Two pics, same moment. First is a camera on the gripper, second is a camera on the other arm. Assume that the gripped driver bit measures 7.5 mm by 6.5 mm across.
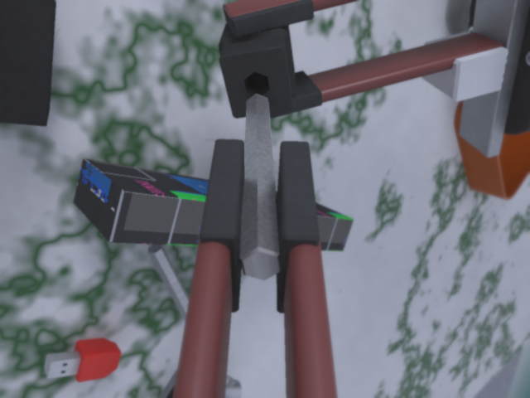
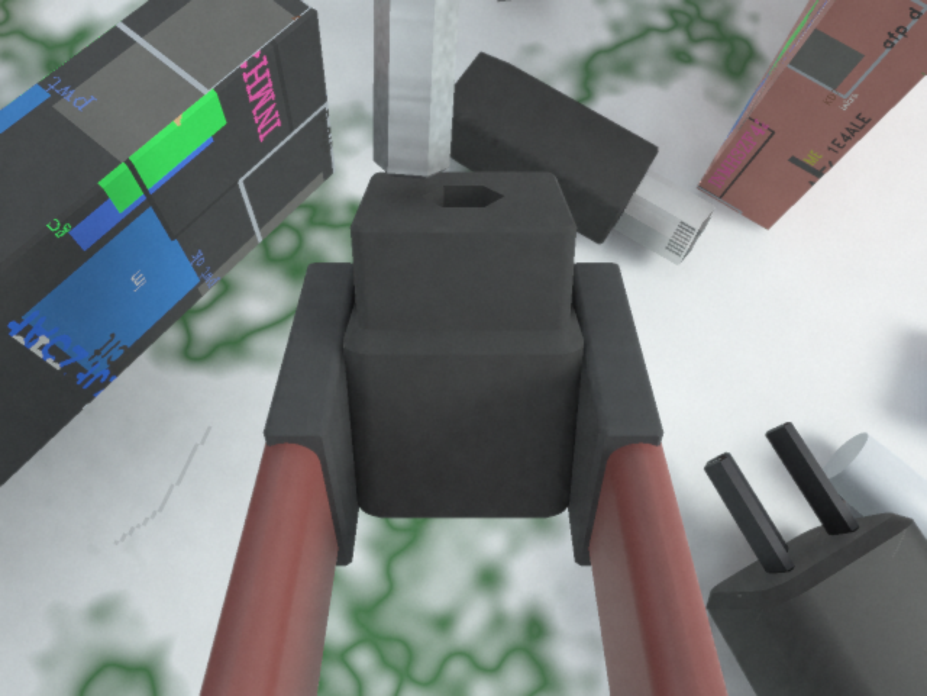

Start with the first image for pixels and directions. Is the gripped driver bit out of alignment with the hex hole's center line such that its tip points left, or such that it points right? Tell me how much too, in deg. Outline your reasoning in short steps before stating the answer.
Tip at [258, 104]
50 mm back along its center line: [259, 196]
If it were straight, that would be at [248, 211]
The difference has a component of 9.7 px right
At about 4.87 px/mm, that's 9.7 / 4.87 = 2.0 mm
Its tail end leans asin(2.0 / 50) = 2° that way, so its tip points left
Answer: 2 degrees left

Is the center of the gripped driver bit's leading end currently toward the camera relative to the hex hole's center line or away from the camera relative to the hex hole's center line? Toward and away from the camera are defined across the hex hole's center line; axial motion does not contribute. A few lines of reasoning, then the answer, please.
The first image: tip at [258, 104], hex hole at [257, 84]
The second image: tip at [411, 168], hex hole at [463, 196]
Let g be the gap along the axis, d the offset away from the first image's camera, and s the offset to the right in the first image
s ≈ 0.9 mm
In the first image it looks 5.7 mm out along the axis: 0.4 g + 0.92 d - 0.01 s = 5.7
In the second image it looks 2.7 mm out along the axis: 0.96 g + 0.08 d - 0.28 s = 2.7
Solving: g = 2.7 mm, d = 5.1 mm
Answer: away

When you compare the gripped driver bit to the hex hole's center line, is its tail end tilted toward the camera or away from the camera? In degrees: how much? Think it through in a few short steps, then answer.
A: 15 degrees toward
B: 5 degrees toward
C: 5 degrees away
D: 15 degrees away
Tip at [258, 104]
50 mm back along its center line: [259, 196]
If it were straight, that would be at [248, 211]
The difference has a component of 15.6 px toward the camera
At about 3.77 px/mm, that's 15.6 / 3.77 = 4.1 mm
Its tail end leans asin(4.1 / 50) = 5° that way, so its tip points away from the camera
Answer: B

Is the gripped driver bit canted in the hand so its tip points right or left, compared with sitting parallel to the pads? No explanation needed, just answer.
left

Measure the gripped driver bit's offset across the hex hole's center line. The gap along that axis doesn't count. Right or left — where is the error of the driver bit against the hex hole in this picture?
Right

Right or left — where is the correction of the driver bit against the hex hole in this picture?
Left

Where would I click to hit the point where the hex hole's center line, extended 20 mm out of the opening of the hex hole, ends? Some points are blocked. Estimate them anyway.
[253, 116]

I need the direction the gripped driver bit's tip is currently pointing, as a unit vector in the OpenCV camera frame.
[-0.02, -0.56, 0.83]

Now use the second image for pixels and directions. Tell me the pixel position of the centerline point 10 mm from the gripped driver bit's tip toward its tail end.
[414, 60]

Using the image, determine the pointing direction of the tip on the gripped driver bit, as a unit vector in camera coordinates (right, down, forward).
[-0.07, 0.85, 0.53]

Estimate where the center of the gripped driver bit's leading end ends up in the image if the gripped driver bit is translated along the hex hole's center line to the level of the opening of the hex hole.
[411, 194]

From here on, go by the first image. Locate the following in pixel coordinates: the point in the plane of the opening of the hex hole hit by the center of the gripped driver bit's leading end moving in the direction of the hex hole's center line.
[258, 100]
